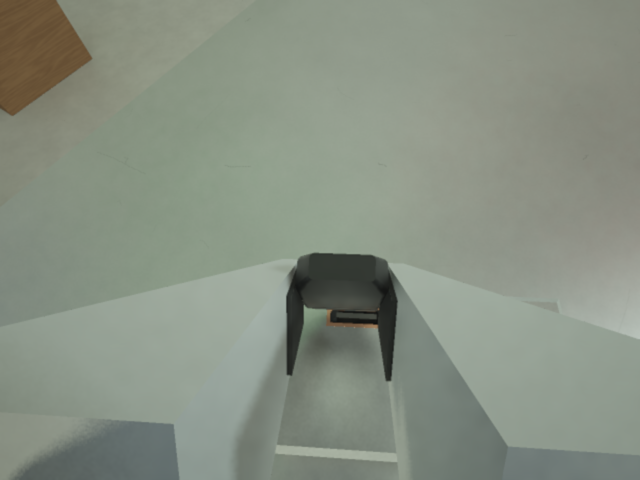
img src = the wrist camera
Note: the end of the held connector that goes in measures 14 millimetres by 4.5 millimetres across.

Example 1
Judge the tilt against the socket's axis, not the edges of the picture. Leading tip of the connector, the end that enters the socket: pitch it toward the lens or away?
Toward the lens

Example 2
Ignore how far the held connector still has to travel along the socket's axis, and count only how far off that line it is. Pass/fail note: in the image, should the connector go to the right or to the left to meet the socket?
To the right

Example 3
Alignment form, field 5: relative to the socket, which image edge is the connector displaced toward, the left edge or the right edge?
Left edge

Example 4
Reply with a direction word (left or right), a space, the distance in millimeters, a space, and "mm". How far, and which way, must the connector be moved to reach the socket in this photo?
right 4.2 mm
